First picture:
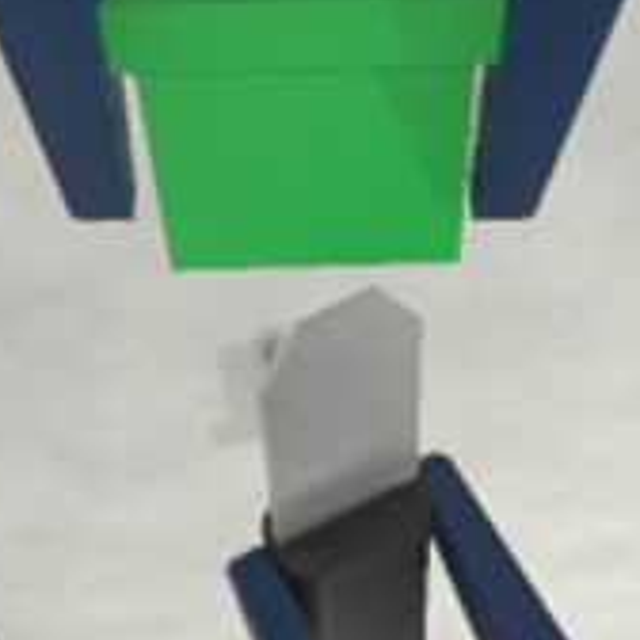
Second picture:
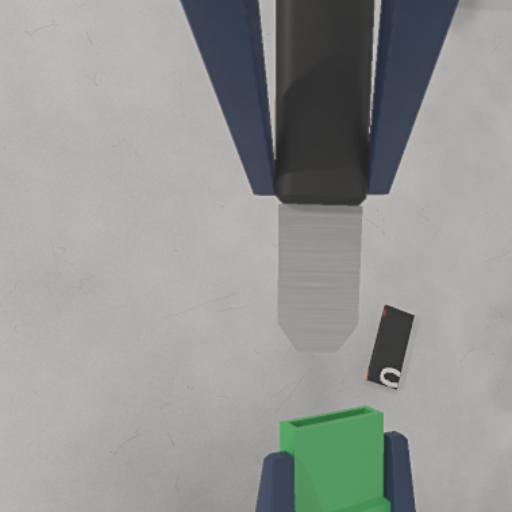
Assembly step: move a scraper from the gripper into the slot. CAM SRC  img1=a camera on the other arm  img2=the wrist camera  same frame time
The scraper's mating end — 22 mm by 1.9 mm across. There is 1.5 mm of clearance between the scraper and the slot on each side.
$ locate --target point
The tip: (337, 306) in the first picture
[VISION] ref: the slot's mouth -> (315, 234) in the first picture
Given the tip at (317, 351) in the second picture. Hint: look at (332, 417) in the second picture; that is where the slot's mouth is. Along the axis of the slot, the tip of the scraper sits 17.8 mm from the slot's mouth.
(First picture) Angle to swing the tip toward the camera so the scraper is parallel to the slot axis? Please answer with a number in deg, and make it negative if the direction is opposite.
4
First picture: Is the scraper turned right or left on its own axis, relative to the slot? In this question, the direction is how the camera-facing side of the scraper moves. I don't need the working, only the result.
right
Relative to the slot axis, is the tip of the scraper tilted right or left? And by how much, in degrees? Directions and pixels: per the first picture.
0°
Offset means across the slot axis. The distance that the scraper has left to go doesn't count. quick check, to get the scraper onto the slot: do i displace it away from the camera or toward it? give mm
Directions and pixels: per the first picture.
toward the camera, 5 mm
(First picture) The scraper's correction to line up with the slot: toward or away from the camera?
Toward
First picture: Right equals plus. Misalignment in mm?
2 mm
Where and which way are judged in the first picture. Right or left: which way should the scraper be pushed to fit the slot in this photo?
It should be pushed to the left.
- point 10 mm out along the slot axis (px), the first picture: (318, 297)
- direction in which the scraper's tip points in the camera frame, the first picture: [-0.05, -0.53, -0.85]
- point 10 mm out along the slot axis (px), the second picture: (332, 381)
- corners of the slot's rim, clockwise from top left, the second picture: (288, 422), (364, 407), (374, 412), (296, 427)
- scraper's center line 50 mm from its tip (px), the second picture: (321, 164)
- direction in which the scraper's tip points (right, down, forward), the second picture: [-0.03, 0.98, 0.19]
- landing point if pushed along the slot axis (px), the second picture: (317, 413)
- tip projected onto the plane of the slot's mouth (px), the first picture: (333, 196)
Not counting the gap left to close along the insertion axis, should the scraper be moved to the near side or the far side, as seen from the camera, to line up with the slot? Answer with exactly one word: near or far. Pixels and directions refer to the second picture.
near
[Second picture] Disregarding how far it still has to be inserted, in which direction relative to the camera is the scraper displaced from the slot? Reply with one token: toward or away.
away
